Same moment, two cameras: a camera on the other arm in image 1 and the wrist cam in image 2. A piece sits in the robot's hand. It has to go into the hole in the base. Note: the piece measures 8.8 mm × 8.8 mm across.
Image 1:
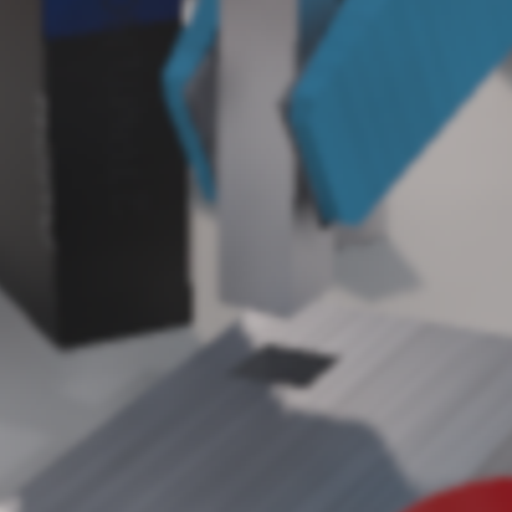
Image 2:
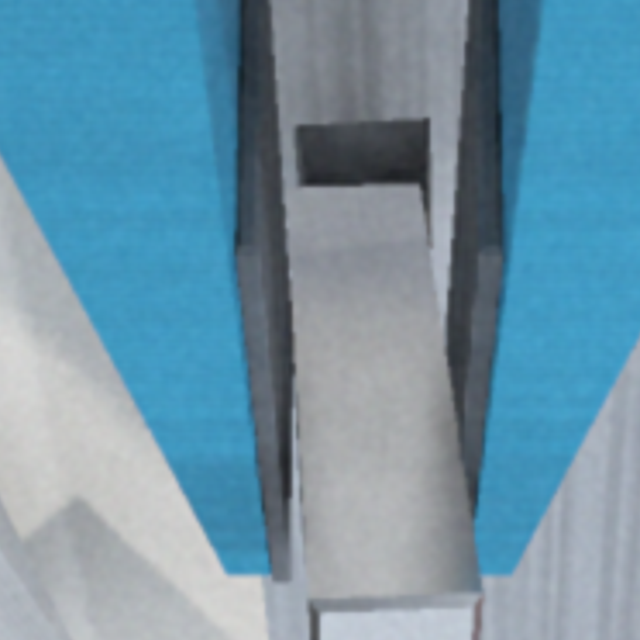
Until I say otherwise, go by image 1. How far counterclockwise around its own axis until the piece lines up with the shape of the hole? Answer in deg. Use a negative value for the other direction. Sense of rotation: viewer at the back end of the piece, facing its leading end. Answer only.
+3

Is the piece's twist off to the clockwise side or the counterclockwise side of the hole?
clockwise

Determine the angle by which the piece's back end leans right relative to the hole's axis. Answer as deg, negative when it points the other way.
+2

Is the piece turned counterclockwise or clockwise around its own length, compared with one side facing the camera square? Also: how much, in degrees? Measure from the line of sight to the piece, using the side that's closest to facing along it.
Unclear from this view: probably between 44 degrees clockwise and 15 degrees clockwise. A closer look or another angle would help.

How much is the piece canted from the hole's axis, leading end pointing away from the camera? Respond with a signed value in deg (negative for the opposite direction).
+1

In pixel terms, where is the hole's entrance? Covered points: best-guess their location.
[285, 366]

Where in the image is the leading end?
[274, 298]

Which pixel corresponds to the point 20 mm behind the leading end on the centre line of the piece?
[277, 118]

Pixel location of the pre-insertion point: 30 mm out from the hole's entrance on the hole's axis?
[279, 95]

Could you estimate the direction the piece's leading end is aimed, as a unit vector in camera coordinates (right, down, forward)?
[0.01, 0.93, 0.36]

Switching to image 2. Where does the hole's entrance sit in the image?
[364, 189]

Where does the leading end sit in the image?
[352, 246]

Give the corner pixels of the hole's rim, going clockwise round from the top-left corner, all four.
[293, 125], [430, 118], [432, 249], [303, 256]

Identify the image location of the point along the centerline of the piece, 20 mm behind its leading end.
[369, 416]

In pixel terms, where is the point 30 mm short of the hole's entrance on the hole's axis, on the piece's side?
[373, 437]

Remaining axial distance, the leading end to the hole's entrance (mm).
7.6 mm

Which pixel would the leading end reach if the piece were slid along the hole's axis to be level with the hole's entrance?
[351, 191]

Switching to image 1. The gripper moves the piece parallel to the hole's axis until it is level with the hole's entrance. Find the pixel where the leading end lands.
[276, 364]

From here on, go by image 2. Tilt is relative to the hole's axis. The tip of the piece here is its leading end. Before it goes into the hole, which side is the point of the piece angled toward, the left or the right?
It's angled toward the left.

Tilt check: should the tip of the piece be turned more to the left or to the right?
right

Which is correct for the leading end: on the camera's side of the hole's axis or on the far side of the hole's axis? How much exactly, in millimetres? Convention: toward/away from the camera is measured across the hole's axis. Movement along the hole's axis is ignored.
0.1 mm to the far side

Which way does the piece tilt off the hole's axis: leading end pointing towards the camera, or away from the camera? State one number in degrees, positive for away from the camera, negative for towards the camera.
0
